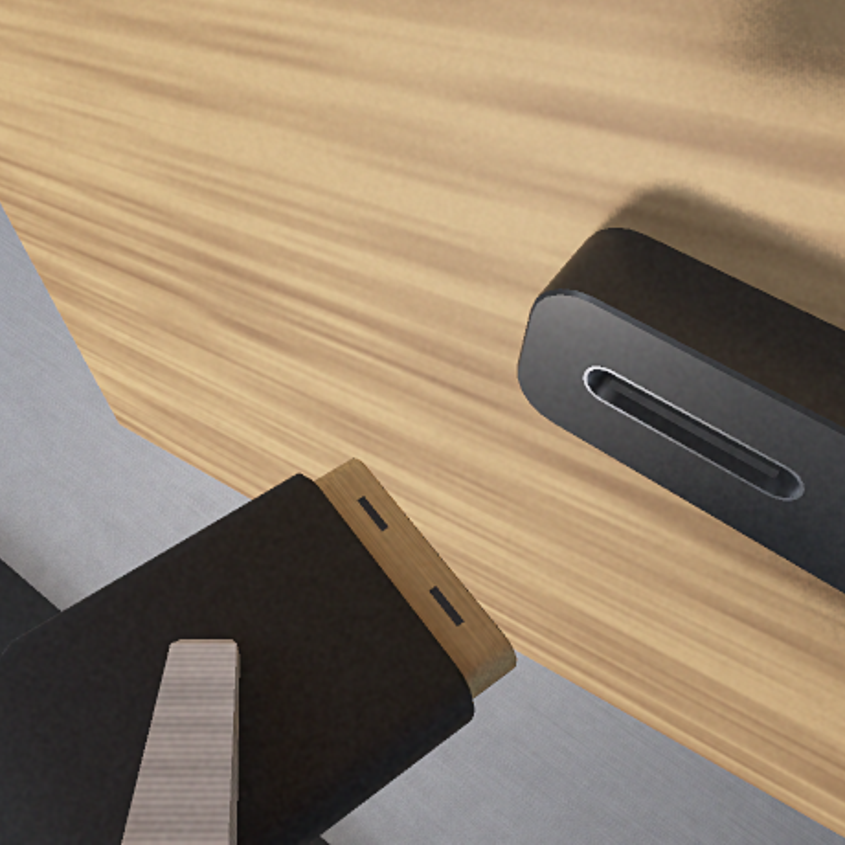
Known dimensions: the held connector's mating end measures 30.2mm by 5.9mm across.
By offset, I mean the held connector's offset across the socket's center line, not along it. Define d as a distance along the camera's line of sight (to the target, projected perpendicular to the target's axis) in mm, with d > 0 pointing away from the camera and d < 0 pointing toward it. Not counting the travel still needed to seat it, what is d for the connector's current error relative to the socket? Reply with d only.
-5.7
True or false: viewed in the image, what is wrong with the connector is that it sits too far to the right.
False
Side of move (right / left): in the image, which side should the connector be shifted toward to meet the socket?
Right
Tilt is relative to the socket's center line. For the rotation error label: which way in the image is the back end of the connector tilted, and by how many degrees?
Left, 18°
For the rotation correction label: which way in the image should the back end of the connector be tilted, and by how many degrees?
Right, 18°
